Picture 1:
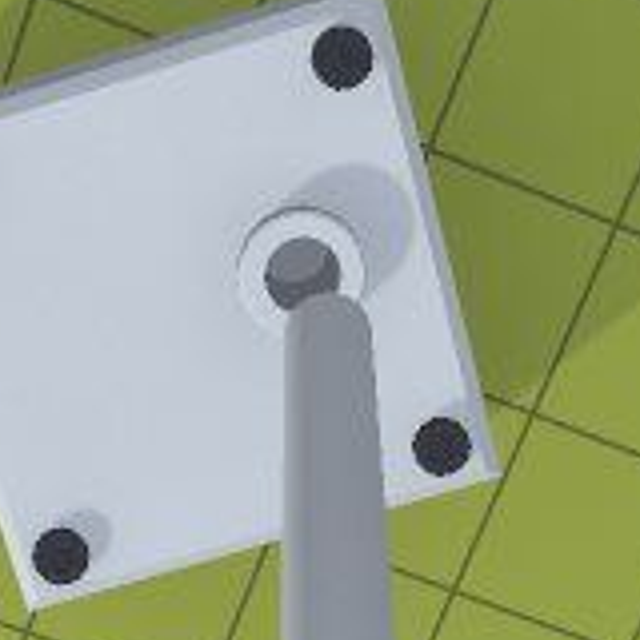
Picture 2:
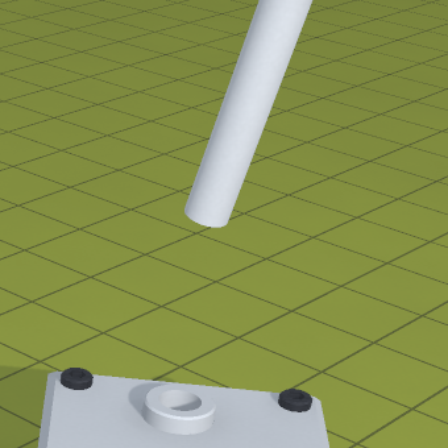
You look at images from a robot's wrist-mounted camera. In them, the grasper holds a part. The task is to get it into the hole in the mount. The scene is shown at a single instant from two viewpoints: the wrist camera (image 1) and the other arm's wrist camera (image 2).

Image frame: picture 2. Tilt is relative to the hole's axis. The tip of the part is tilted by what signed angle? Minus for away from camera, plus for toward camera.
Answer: -5°

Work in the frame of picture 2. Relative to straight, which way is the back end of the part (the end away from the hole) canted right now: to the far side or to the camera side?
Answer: Camera side
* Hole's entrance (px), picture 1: (303, 276)
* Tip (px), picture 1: (327, 334)
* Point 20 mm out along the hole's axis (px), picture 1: (315, 311)
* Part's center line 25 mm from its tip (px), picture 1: (332, 457)
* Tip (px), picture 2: (206, 215)
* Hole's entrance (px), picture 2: (180, 400)
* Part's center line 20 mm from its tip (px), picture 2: (247, 104)
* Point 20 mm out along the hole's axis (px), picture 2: (196, 298)
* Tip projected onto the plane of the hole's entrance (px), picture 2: (176, 399)
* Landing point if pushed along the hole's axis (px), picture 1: (304, 269)
